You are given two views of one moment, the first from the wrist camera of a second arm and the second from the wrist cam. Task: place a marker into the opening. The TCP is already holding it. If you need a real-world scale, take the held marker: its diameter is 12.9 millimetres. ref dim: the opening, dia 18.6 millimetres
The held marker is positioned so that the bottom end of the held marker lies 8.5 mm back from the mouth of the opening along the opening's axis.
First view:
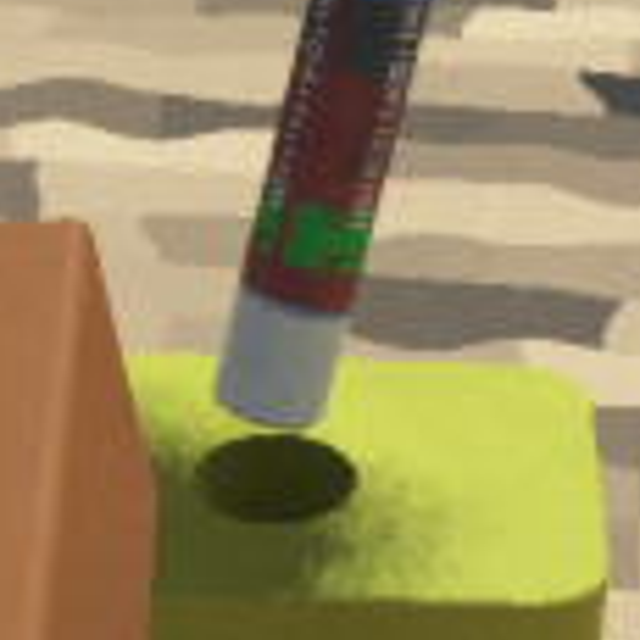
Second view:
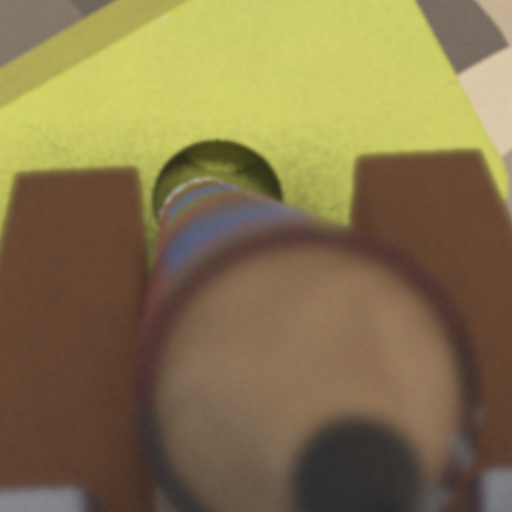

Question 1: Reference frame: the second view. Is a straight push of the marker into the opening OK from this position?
Not yet. Tilt the marker's rear end 2 degrees to the left and 18 degrees further from the camera, pivoting on its leading end. Then slide it straight in.
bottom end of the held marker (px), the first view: (265,411)
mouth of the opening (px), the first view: (275,477)
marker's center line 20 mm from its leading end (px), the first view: (308,243)
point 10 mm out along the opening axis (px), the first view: (276,401)
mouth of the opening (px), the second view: (217,201)
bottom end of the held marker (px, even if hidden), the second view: (207,226)
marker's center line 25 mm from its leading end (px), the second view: (213,237)
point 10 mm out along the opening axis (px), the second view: (215,227)
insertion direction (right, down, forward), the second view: [0.08, -0.31, 0.95]
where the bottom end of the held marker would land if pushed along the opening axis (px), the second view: (209,204)
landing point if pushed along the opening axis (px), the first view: (264,475)
